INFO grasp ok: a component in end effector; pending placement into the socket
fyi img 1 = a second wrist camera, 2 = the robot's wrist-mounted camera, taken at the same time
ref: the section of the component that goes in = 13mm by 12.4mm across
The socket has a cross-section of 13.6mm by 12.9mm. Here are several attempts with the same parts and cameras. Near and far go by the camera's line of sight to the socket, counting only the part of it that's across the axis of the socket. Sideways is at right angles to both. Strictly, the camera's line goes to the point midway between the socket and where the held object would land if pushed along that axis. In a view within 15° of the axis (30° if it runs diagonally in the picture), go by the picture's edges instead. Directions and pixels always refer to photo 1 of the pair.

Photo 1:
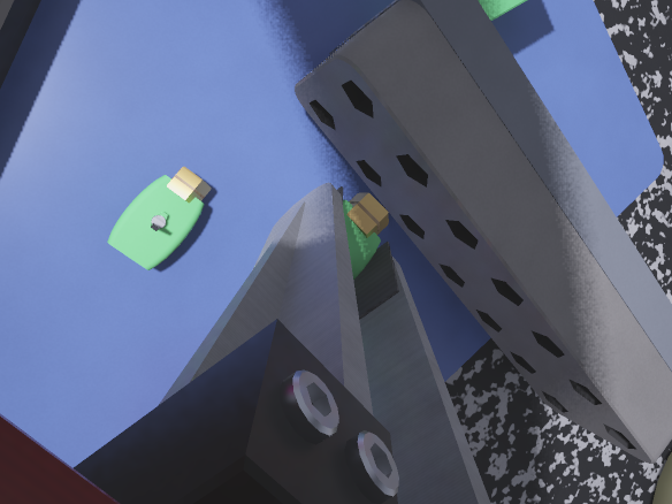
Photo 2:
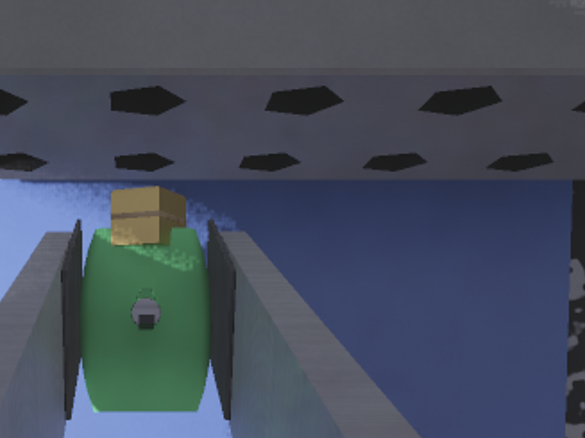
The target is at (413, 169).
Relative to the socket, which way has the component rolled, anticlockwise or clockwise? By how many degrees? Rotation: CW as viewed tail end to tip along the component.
0 deg

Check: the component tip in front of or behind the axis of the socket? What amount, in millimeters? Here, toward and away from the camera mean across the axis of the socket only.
0 mm

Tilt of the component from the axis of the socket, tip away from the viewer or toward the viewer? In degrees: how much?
0 deg

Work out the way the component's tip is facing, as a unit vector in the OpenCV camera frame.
[0.69, -0.68, 0.25]

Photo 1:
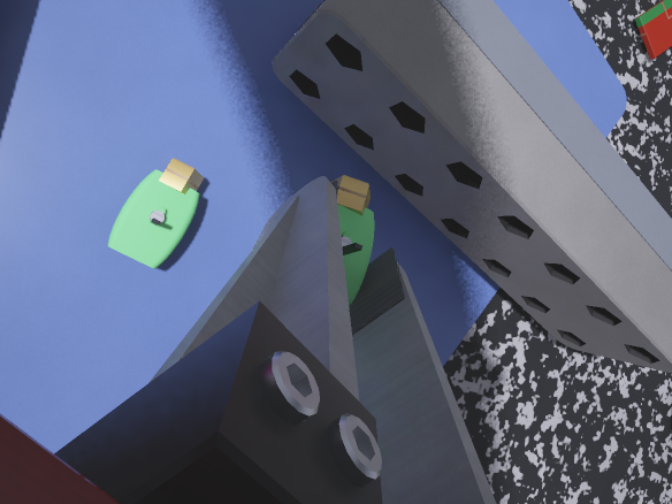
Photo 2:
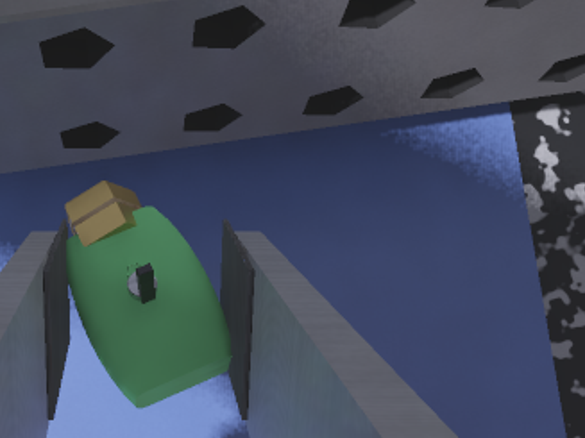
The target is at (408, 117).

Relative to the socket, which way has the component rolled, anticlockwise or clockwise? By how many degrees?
0 deg

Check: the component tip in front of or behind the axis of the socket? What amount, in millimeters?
4 mm behind

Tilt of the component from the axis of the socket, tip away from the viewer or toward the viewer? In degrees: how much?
7 deg away

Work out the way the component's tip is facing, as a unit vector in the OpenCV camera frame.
[0.24, -0.90, 0.37]

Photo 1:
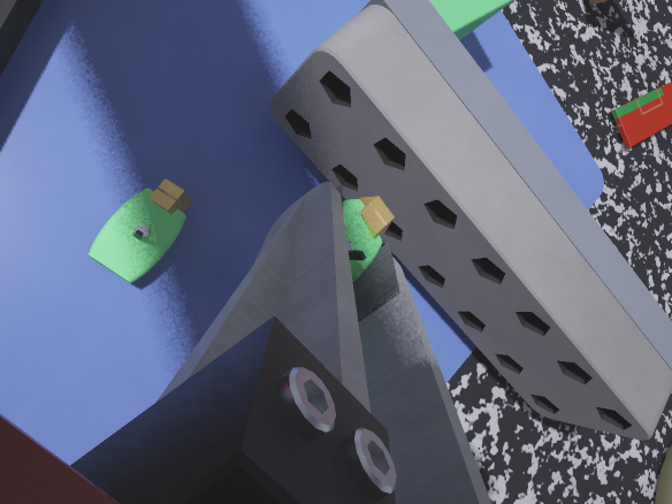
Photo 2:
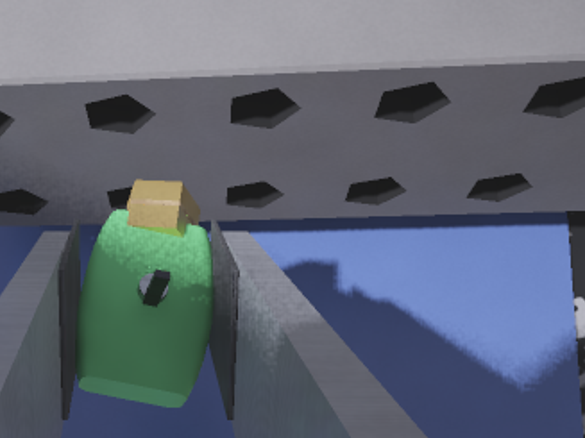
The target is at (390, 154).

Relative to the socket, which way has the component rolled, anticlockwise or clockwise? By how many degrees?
14 deg clockwise

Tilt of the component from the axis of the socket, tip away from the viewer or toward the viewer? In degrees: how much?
8 deg away

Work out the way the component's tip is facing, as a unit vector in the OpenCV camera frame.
[0.62, -0.55, 0.56]

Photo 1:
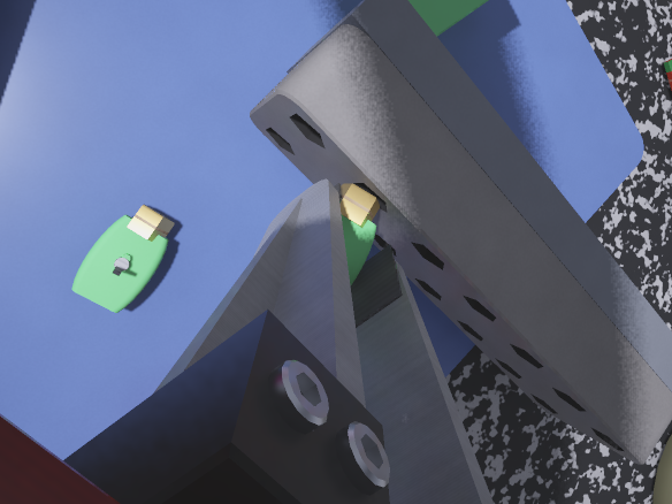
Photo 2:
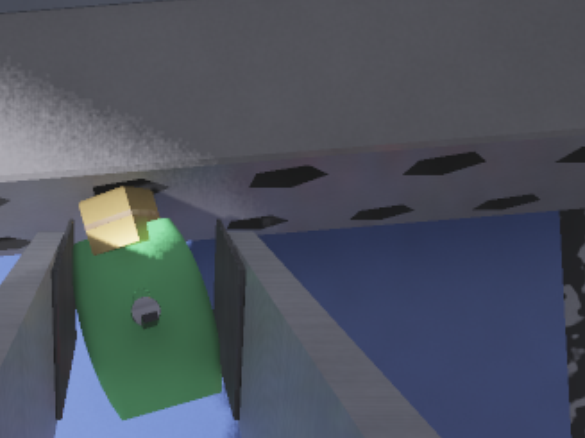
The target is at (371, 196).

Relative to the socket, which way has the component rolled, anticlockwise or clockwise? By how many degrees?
0 deg

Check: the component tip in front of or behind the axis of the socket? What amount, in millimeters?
2 mm in front

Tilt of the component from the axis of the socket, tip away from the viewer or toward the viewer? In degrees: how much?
3 deg toward

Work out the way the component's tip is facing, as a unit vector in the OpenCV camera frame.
[0.50, -0.85, 0.15]

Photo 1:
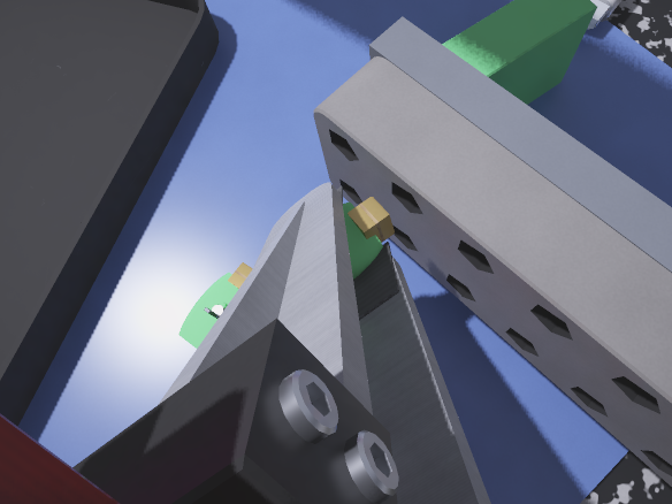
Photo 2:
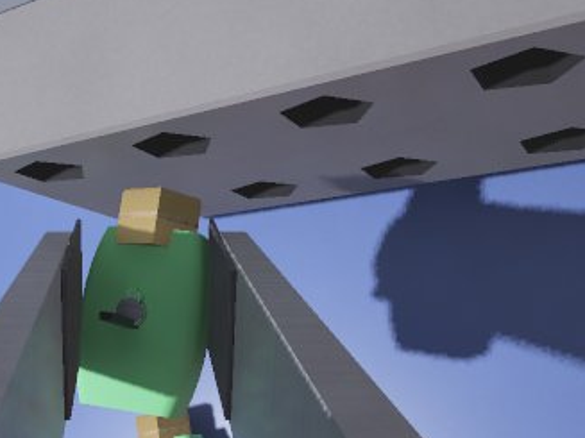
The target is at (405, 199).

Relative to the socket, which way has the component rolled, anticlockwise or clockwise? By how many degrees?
12 deg clockwise

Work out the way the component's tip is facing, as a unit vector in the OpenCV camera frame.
[0.79, -0.56, 0.27]

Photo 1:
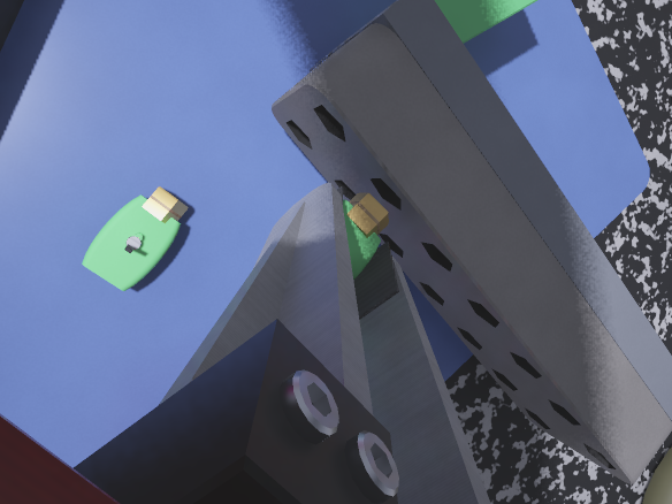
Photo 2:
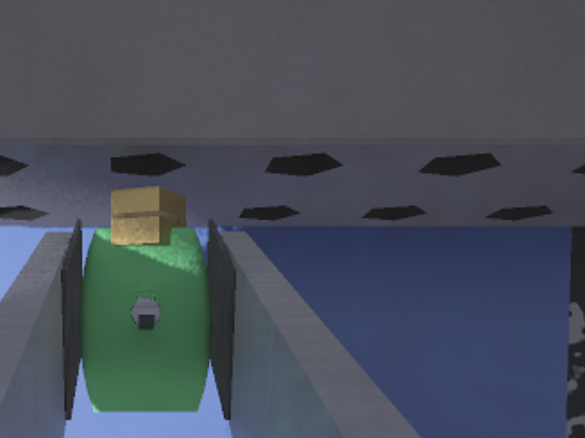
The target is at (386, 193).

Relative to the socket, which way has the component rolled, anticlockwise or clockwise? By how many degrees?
0 deg

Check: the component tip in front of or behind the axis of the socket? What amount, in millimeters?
2 mm in front

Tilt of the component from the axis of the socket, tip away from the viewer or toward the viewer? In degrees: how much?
0 deg

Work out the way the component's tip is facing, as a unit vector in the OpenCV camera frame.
[0.69, -0.68, 0.25]
